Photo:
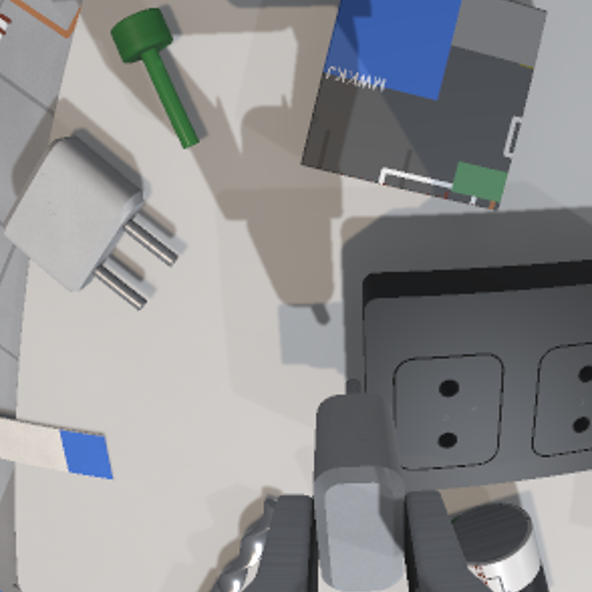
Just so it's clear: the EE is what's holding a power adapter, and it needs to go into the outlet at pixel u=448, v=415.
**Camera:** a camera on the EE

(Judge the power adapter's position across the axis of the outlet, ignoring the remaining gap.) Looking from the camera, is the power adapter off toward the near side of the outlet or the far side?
Near side
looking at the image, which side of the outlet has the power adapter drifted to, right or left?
left
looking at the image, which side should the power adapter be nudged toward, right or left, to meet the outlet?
right
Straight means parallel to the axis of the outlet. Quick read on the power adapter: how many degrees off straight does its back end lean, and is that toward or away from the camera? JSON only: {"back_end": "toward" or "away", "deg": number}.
{"back_end": "away", "deg": 3.0}
